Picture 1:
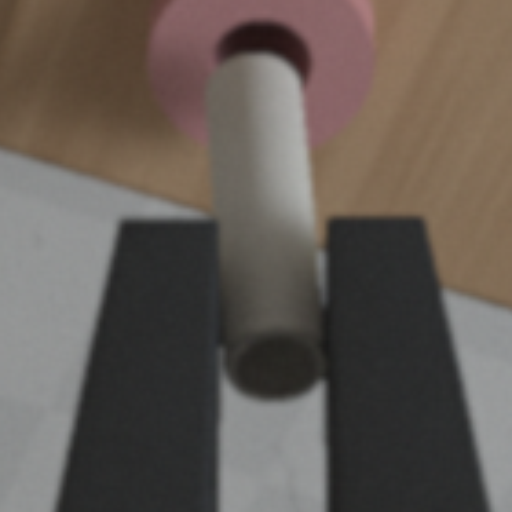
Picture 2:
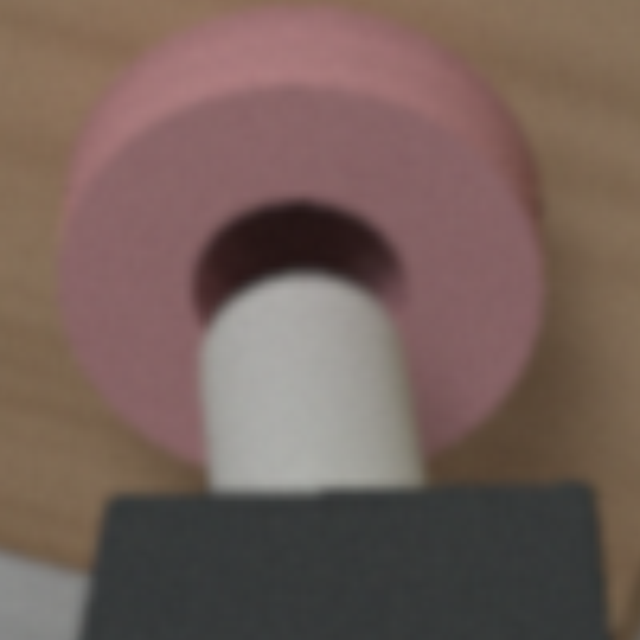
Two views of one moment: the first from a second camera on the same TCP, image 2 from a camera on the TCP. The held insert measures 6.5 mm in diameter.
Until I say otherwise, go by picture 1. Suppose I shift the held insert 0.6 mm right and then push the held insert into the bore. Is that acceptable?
Not yet. Swing the held insert's rear end 3° left and 6° towards the camera, pivoting on its tip. Then make that move, and push it straight in.
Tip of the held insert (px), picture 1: [252, 92]
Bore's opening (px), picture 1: [261, 63]
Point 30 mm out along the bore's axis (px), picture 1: [260, 327]
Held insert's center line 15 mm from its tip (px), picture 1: [265, 238]
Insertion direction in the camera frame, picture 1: [0.02, -0.65, 0.76]
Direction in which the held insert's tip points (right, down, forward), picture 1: [-0.04, -0.72, 0.69]
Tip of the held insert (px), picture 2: [302, 366]
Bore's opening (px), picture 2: [300, 289]
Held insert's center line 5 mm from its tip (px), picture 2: [313, 451]
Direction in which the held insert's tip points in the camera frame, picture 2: [-0.10, -0.56, 0.82]
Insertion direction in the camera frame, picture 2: [0.00, -0.61, 0.79]
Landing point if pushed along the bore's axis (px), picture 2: [305, 304]
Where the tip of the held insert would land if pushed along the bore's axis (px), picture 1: [252, 65]
